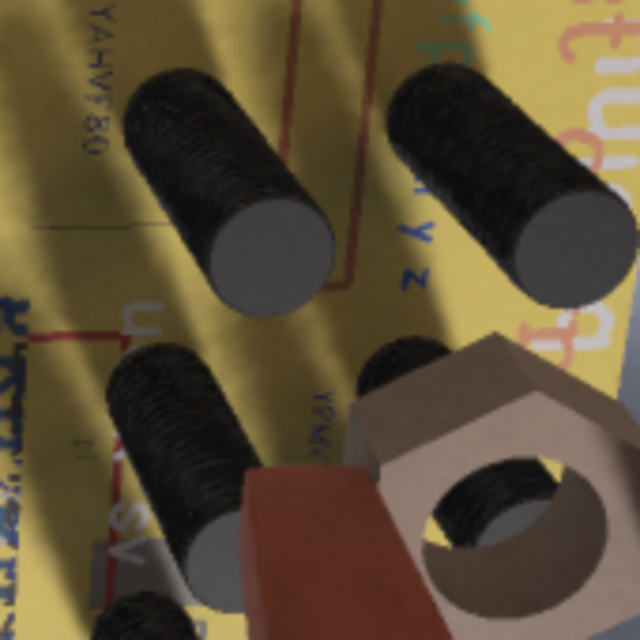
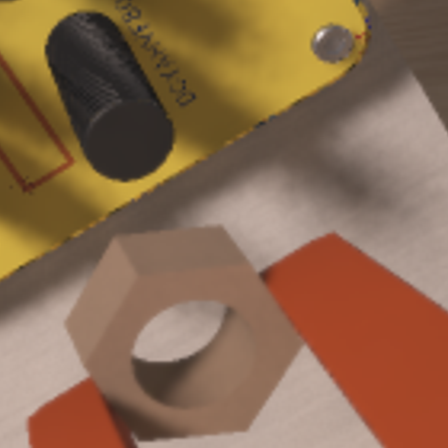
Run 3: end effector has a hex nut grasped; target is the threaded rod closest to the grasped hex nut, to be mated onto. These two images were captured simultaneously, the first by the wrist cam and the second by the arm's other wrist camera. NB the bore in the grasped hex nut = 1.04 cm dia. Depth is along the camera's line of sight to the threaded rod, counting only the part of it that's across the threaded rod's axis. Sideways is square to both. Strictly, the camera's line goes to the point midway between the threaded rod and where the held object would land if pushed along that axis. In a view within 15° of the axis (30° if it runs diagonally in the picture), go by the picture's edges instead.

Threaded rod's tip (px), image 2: (129, 142)
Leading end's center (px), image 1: (475, 471)
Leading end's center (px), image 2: (167, 310)
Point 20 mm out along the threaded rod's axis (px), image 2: (166, 221)
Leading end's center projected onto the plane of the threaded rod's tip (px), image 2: (101, 158)
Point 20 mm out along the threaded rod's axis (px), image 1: (349, 371)
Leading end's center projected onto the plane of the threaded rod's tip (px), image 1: (317, 257)
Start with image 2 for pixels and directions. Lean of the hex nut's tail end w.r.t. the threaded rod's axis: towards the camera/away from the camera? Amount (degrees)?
Towards, 1°
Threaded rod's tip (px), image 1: (271, 258)
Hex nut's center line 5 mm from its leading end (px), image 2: (182, 336)
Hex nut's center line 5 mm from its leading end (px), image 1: (498, 510)
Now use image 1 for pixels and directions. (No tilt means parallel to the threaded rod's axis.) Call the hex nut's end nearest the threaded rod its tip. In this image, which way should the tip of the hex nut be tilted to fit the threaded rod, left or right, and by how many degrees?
Left, 4 degrees
